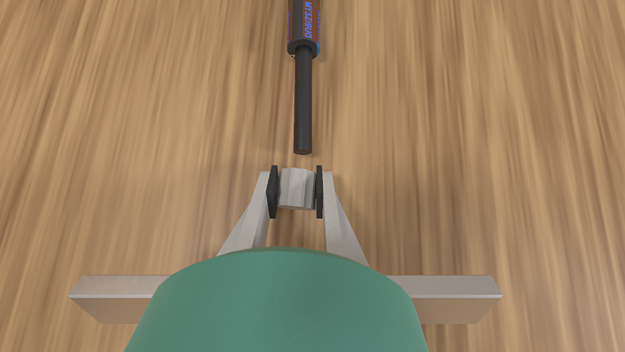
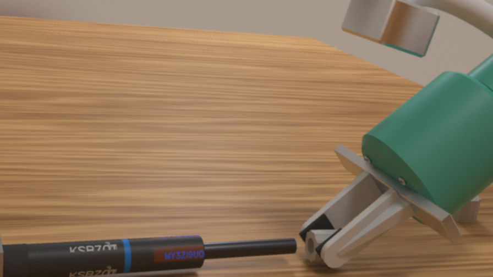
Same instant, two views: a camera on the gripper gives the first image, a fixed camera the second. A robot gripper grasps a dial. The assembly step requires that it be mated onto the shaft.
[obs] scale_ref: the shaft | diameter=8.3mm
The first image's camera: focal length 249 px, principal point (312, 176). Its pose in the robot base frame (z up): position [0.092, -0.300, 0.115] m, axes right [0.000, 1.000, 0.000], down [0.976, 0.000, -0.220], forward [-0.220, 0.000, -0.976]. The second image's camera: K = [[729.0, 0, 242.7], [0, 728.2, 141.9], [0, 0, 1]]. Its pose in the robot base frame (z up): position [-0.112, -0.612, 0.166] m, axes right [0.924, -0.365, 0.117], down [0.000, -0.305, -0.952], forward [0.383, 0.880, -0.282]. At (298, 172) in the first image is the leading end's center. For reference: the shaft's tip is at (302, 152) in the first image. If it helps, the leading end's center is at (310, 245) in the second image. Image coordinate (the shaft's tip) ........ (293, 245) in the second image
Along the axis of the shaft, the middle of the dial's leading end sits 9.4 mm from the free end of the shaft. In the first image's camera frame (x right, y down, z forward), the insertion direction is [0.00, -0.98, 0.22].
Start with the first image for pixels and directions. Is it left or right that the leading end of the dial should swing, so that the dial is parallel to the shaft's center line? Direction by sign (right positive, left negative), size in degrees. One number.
-5
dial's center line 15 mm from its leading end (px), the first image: (295, 207)
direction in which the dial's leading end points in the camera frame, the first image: [0.09, -0.97, 0.23]
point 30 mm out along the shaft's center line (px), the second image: (343, 242)
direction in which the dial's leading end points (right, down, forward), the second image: [-0.95, -0.02, -0.30]
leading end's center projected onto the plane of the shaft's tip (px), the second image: (294, 246)
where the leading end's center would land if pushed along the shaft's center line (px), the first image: (298, 152)
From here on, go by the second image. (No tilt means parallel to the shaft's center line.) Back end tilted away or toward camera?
toward
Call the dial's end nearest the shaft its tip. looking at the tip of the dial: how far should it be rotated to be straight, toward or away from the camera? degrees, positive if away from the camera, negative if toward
-5°
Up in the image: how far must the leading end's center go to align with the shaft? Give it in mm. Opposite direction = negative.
0.6
